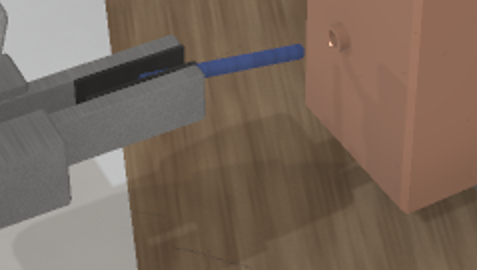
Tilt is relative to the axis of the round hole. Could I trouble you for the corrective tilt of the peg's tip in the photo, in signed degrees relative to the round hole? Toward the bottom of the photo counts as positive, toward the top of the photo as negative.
-7°

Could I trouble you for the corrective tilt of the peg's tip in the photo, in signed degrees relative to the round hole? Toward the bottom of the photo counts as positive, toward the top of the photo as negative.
-7°

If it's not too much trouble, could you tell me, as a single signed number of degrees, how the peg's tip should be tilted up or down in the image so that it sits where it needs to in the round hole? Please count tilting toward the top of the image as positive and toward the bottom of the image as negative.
+7°

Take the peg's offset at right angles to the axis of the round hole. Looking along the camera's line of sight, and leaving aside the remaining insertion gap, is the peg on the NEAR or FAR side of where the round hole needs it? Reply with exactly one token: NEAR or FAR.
FAR

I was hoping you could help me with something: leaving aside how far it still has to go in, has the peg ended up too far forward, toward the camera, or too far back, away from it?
back

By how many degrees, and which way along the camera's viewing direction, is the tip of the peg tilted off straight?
18° away from the camera
